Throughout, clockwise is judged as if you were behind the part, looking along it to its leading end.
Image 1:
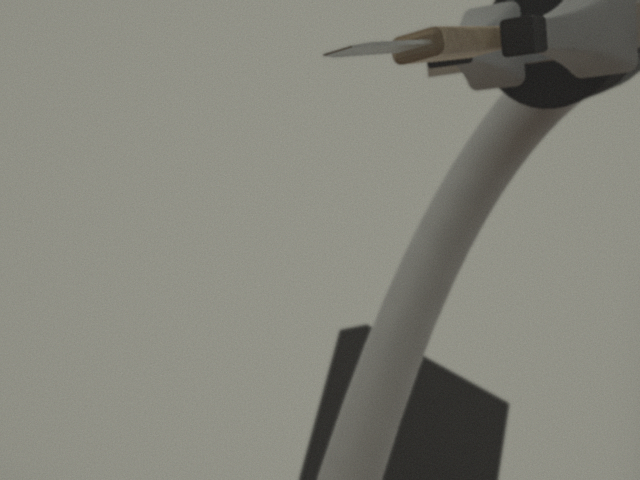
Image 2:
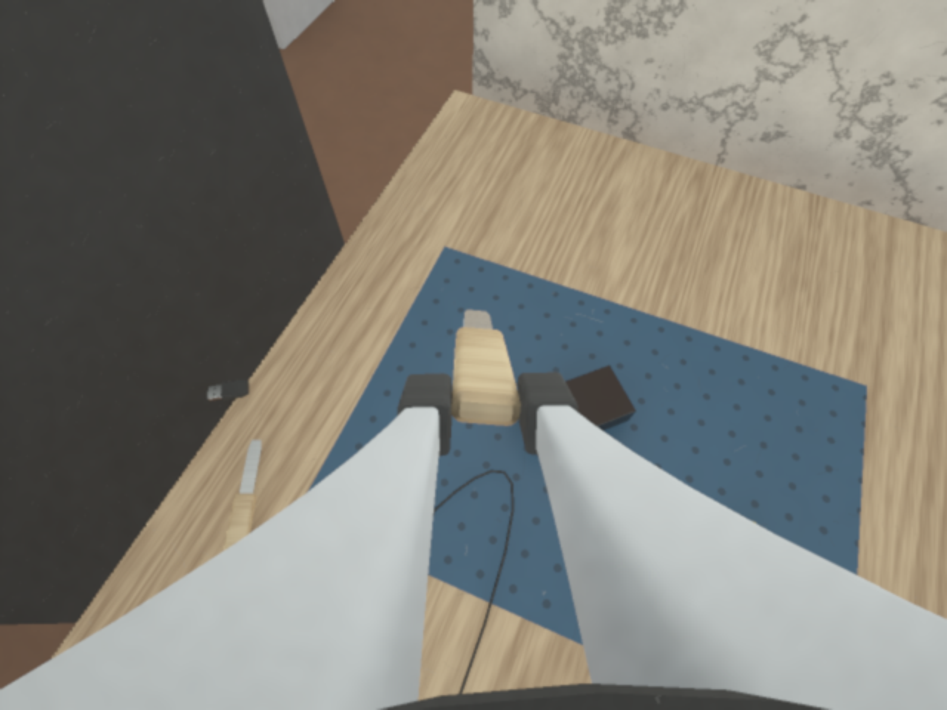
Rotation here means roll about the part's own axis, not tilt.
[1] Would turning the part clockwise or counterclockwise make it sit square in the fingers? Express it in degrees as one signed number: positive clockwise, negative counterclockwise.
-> -6
